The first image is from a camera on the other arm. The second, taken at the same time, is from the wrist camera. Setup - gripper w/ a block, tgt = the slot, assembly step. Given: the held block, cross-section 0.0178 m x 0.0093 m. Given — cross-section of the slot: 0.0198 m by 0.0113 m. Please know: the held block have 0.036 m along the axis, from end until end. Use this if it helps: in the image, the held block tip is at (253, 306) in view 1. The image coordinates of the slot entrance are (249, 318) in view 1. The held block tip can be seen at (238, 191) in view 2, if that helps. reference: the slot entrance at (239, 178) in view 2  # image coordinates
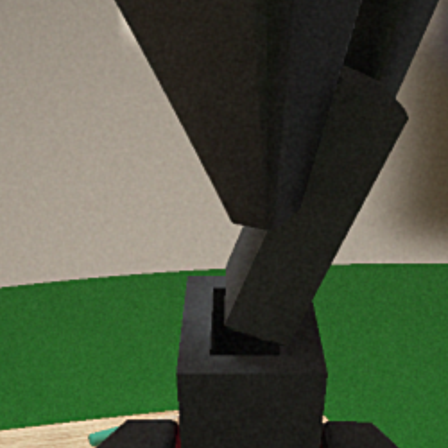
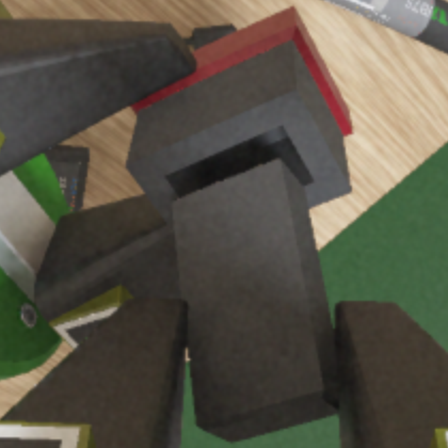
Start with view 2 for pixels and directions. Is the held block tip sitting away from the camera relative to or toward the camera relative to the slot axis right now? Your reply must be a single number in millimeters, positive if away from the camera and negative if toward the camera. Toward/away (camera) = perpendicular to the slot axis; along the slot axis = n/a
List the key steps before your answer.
View 2: leading end at (238, 191), slot at (239, 178)
View 1: leading end at (253, 306), slot at (249, 318)
Let g be the gap along the axis, d the offset away from view 2's camera, and s the offset to the right in view 2
s ≈ -0.2 mm
In view 2 it looks 1.9 mm out along the axis: 0.57 g + 0.82 d = 1.9
In view 1 it looks 1.7 mm out along the axis: 0.86 g - 0.24 d + 0.45 s = 1.7
Solving: g = 2.3 mm, d = 0.7 mm
So: 0.7
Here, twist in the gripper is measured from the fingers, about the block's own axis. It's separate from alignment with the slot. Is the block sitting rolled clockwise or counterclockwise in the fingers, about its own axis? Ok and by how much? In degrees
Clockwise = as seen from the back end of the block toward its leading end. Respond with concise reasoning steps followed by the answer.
Across its leading end, its midline runs from (190, 209) to (287, 171)
Square in the fingers, that would run from (183, 197) to (291, 185)
So it's rolled about 26° counterclockwise
So: 26° counterclockwise
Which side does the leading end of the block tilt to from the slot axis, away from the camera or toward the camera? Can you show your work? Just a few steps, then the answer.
Leading end at (238, 191)
30 mm back along its center line: (266, 377)
If it were straight, that would be at (232, 336)
The difference has a component of 52.1 px away from the camera
At about 5.32 px/mm, that's 52.1 / 5.32 = 9.8 mm
Its back end leans asin(9.8 / 30) = 19° that way, so its leading end points toward the camera
So: toward
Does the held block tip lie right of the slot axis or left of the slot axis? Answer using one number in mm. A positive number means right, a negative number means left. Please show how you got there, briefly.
Leading end at (238, 191), slot at (239, 178)
Gap along the axis ≈ 2.3 mm
Pushed straight in, it lands at (238, 182)
Its miss has a component of 1.3 px left
Scale that way ≈ 6.62 px/mm
Offset = 1.3 / 6.62 = 0.2 mm
So: -0.2
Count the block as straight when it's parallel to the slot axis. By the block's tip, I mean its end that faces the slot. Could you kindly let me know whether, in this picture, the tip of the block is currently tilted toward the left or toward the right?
The tip is tilted toward the left.
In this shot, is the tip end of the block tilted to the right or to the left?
It's tilted to the left.
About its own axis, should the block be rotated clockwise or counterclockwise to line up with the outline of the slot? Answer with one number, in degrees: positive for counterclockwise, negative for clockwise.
0
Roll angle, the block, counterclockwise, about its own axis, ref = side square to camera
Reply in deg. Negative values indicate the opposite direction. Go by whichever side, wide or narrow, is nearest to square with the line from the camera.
22
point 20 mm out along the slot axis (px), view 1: (251, 191)
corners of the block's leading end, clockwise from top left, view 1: (229, 272), (274, 288), (280, 345), (227, 328)
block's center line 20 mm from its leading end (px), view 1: (309, 188)
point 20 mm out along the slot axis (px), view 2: (236, 265)
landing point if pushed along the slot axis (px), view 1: (253, 320)
